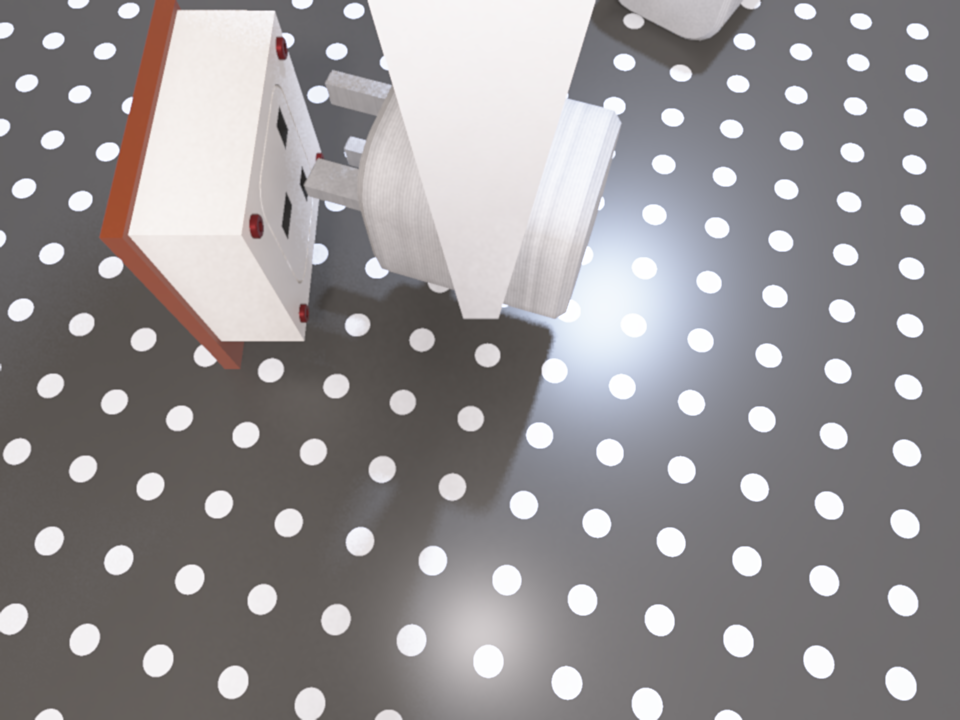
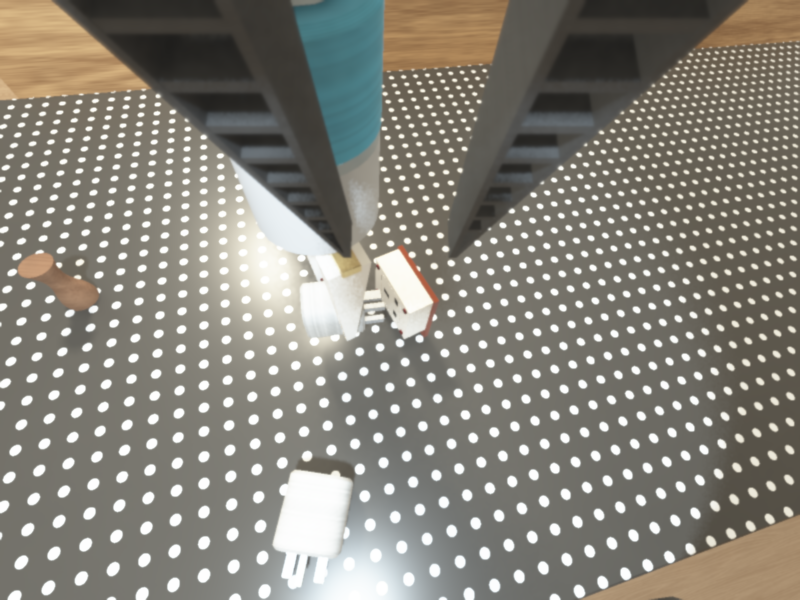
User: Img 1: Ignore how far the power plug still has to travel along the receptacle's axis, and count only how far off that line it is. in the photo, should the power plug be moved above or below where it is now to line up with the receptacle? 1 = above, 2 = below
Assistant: 2

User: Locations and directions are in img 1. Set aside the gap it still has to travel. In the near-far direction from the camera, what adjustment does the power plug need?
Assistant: Move it farther from the camera.

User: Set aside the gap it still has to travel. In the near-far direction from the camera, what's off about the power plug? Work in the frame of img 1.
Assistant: It's too near the camera.

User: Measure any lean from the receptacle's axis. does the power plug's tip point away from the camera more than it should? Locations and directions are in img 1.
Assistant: yes

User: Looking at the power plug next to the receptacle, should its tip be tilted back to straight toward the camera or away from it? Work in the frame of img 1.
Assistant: Its tip should be tilted back toward the camera.

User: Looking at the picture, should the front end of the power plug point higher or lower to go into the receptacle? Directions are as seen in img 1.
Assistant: lower
